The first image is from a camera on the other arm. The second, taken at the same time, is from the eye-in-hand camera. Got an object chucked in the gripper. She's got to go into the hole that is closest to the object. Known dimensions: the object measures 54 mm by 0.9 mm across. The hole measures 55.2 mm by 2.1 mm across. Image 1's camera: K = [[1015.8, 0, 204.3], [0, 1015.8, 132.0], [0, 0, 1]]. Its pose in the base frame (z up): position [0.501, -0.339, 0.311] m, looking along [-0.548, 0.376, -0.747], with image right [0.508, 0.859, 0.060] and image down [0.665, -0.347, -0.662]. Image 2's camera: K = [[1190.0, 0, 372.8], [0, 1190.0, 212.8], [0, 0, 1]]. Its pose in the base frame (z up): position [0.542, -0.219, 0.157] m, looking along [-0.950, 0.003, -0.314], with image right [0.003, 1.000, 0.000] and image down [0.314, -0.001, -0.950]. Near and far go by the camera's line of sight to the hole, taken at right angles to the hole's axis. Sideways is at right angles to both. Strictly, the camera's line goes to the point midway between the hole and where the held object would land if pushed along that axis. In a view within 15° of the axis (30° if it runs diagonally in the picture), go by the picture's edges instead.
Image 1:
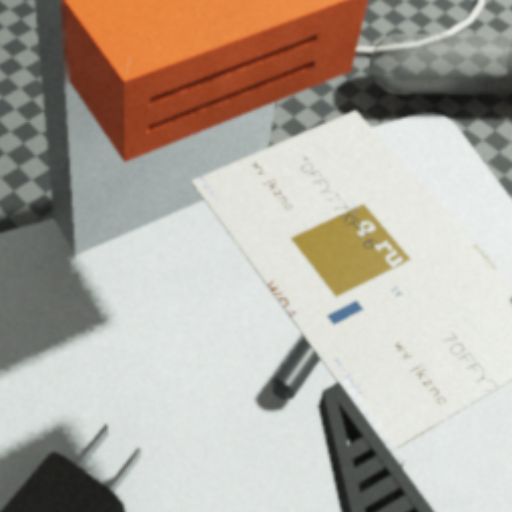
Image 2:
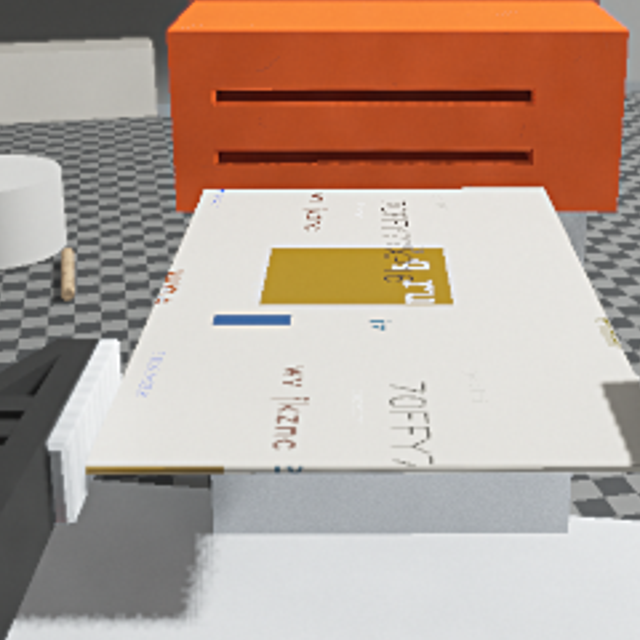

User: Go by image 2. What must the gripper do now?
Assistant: It's lined up and straight, so guide it straight in.
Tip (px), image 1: [276, 145]
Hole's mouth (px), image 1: [234, 95]
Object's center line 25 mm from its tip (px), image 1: [328, 209]
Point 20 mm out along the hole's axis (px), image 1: [272, 142]
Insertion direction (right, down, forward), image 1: [-0.51, -0.66, 0.55]
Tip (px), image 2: [374, 191]
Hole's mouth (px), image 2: [374, 157]
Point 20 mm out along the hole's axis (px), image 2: [374, 190]
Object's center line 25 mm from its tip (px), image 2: [375, 244]
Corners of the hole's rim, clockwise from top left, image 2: [219, 151], [528, 151], [527, 162], [220, 162]
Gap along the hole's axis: 22 mm
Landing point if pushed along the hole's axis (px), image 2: [374, 154]
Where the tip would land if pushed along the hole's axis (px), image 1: [234, 94]
